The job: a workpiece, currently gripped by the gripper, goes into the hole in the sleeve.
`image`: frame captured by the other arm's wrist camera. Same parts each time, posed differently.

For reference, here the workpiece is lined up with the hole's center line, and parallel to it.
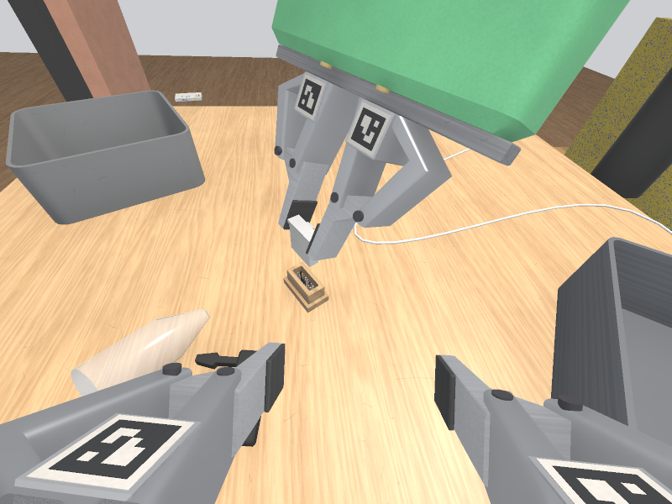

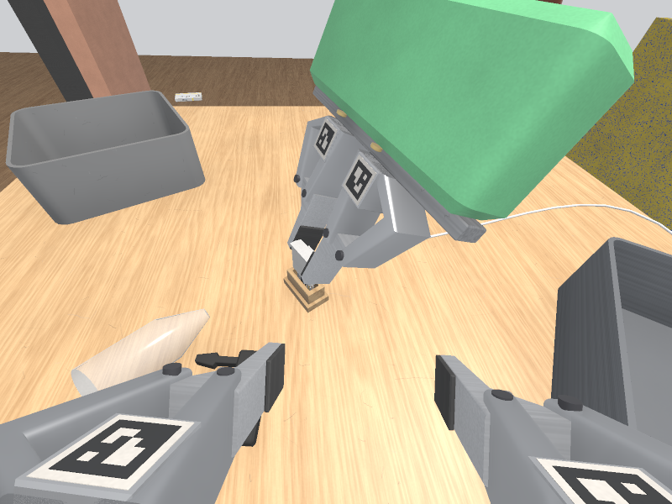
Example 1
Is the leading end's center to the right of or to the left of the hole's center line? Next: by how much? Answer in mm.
Right, 0.1 mm
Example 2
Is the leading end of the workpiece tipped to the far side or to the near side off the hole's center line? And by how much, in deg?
0°
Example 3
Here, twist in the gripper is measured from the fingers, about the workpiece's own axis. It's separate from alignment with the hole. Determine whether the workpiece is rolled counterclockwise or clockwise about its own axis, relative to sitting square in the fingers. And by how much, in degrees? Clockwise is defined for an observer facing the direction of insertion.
Counterclockwise, 15°
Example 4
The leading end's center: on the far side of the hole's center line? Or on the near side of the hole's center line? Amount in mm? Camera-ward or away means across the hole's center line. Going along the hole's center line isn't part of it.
0.0 mm
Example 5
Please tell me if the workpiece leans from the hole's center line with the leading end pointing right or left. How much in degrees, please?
0°

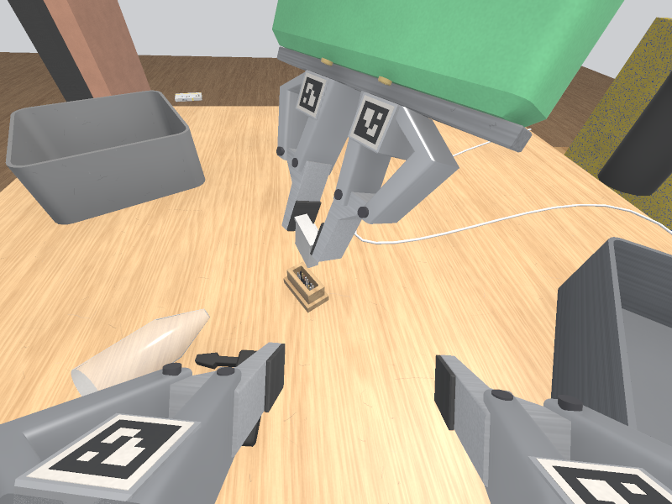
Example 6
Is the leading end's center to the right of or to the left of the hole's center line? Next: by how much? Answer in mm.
Right, 1.0 mm
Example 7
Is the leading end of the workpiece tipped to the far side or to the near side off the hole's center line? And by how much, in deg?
Far side, 6°
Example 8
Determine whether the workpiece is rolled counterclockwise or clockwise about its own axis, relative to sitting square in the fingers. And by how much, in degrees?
Clockwise, 11°
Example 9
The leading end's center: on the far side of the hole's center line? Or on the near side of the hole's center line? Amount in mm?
Near side, 1.5 mm
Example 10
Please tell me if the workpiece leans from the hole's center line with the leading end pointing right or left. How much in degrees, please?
Left, 4°

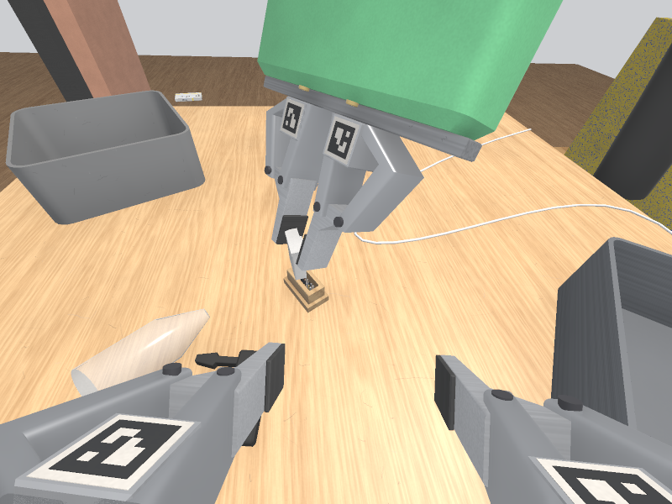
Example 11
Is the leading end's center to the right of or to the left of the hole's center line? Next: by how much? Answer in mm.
Left, 4.1 mm
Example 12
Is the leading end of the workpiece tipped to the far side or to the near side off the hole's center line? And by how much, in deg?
Near side, 6°
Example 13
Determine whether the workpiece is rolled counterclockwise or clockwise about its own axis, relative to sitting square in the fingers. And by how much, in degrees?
Clockwise, 21°
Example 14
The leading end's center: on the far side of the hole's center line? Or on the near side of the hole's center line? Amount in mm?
Near side, 2.4 mm
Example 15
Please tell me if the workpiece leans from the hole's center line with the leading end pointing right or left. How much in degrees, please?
Right, 3°

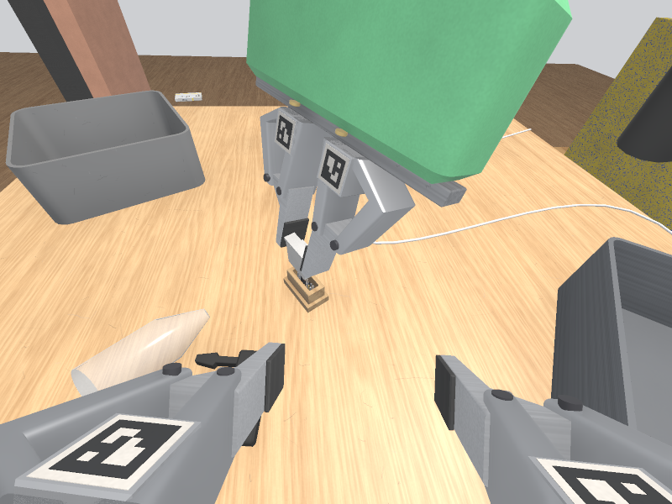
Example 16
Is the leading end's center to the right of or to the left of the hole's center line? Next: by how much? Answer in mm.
Left, 2.7 mm
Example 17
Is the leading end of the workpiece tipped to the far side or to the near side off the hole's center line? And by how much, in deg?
Far side, 1°
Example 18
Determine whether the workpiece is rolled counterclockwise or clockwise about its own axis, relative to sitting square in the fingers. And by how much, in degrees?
0°
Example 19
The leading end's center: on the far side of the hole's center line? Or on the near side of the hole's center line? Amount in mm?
Far side, 4.9 mm
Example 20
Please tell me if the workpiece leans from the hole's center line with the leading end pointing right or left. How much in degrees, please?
Right, 2°

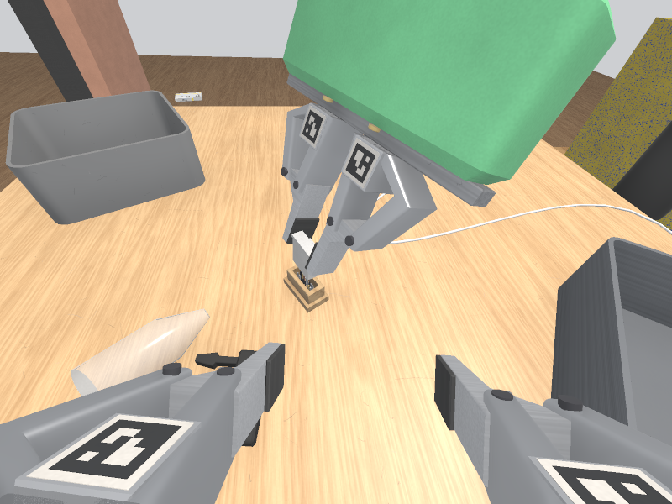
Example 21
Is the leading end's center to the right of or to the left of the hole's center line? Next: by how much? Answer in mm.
Left, 0.4 mm
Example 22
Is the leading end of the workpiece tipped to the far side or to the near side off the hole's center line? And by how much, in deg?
Near side, 2°
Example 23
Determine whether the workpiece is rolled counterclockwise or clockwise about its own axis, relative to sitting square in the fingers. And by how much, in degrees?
0°
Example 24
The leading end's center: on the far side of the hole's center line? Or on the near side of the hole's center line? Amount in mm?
Far side, 1.8 mm
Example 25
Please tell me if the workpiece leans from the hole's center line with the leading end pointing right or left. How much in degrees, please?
Left, 3°
